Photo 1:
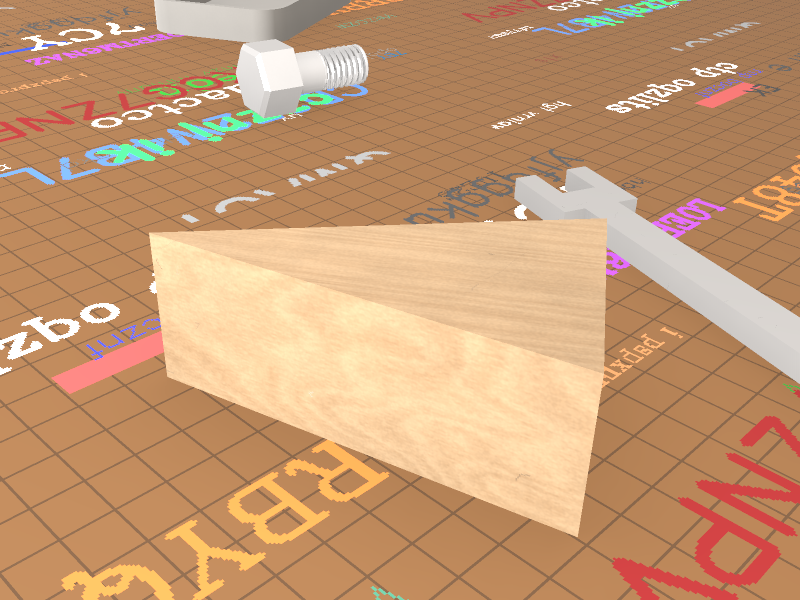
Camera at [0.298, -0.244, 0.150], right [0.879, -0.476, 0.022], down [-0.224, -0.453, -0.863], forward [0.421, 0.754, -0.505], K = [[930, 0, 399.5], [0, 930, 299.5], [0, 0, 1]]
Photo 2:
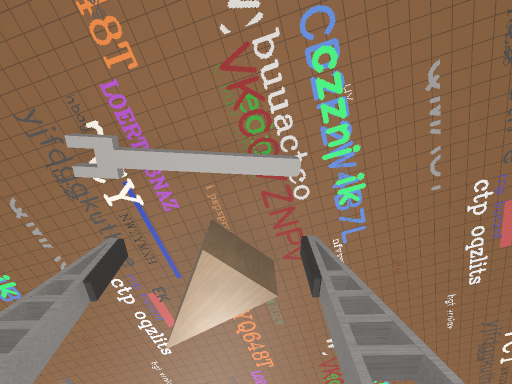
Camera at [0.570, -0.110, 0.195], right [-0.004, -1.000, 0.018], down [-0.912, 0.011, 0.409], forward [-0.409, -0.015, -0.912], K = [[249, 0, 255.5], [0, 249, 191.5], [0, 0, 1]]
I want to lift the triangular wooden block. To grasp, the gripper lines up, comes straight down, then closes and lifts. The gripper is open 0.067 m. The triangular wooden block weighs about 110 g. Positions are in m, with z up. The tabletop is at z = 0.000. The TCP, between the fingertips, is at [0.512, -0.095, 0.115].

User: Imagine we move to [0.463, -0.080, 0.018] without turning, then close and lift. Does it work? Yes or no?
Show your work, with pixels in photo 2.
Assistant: Open fingertips: [174, 223] and [256, 222]
Their height above the table: 0.018 m
Way in: clear.
Between the pads: nothing. They close 0.003 m to the side of it.
Answer: No

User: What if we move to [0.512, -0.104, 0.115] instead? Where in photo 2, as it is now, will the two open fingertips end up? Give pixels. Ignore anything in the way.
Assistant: [150, 246] and [323, 244]

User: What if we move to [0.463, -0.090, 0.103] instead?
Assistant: [147, 311] and [278, 309]
